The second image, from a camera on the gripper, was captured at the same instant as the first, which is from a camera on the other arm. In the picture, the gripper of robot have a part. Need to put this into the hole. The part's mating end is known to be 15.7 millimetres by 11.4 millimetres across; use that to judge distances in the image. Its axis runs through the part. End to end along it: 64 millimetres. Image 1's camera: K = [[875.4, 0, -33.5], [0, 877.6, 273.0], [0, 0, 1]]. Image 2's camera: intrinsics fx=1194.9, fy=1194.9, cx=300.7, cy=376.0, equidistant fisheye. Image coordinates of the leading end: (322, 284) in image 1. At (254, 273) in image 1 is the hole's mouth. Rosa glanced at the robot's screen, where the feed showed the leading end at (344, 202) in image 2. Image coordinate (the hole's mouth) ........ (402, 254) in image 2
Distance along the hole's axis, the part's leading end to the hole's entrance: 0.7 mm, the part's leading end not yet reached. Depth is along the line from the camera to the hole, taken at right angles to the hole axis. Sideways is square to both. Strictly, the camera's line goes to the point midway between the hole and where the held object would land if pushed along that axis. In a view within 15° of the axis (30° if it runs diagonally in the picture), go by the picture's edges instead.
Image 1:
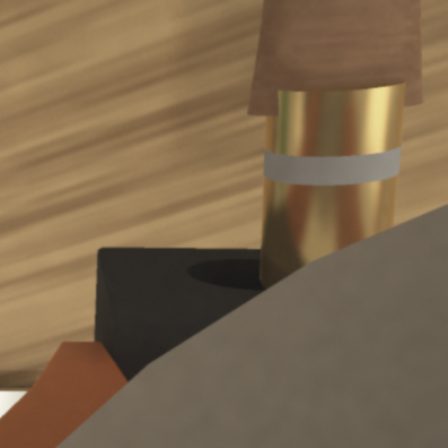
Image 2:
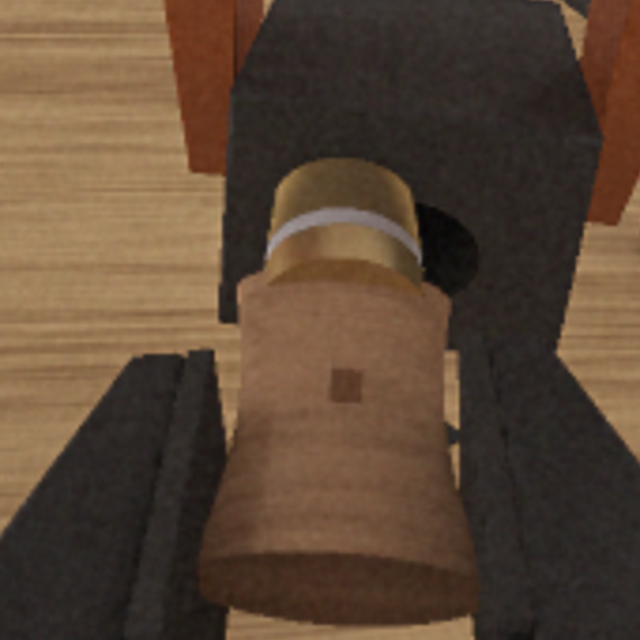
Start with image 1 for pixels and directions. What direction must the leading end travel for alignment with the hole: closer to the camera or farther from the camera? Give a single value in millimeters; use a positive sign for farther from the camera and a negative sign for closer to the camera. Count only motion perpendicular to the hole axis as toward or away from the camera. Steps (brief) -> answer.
Image 1: leading end at (322, 284), hole at (254, 273)
Image 2: leading end at (344, 202), hole at (402, 254)
Let g be the gap along the axis, d the offset away from image 1's camera, and s the offset to the right in image 1
s ≈ 8.6 mm
In image 1 it looks -0.5 mm out along the axis: 0.95 g + 0.3 d - 0.01 s = -0.5
In image 2 it looks -5.3 mm out along the axis: 0.47 g + 0.83 d - 0.3 s = -5.3
Solving: g = 0.7 mm, d = -3.7 mm
Answer: 3.7

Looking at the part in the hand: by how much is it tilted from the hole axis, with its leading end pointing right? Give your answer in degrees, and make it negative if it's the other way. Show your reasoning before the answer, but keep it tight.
Leading end at (322, 284)
30 mm back along its center line: (338, 44)
If it were straight, that would be at (352, 43)
The difference has a component of 14.3 px left
At about 9.21 px/mm, that's 14.3 / 9.21 = 1.6 mm
Its tail end leans asin(1.6 / 30) = 3° that way, so its leading end points right
Answer: 3

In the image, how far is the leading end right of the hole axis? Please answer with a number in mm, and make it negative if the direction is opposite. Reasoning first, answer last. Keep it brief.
Leading end at (322, 284), hole at (254, 273)
Gap along the axis ≈ 0.7 mm
Pushed straight in, it lands at (322, 289)
Its miss has a component of 69.3 px right
Scale that way ≈ 8.03 px/mm
Offset = 69.3 / 8.03 = 8.6 mm
Answer: 8.6

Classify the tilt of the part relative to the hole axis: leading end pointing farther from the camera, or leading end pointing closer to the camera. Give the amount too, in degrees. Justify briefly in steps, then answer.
If it were straight, the part would be seen about 72° from end-on
It's seen about 69° from end-on
Its tail end leans 72 - 69 = 3° closer to the camera, so its leading end points farther from the camera
Answer: Farther, 3°

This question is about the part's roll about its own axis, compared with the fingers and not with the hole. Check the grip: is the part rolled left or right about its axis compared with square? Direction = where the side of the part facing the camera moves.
Left
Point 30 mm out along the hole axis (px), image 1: (275, 46)
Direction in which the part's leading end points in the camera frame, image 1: [0.08, 0.93, 0.35]
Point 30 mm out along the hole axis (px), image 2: (391, 404)
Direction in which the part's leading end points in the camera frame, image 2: [0.04, -0.53, 0.85]
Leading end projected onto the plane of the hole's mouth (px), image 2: (345, 200)

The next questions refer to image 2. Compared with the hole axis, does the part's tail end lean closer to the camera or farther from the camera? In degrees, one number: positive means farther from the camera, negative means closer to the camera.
-2

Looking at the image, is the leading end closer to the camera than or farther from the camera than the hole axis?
Closer

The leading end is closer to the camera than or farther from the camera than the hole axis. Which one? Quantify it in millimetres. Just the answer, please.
Closer, 6.0 mm
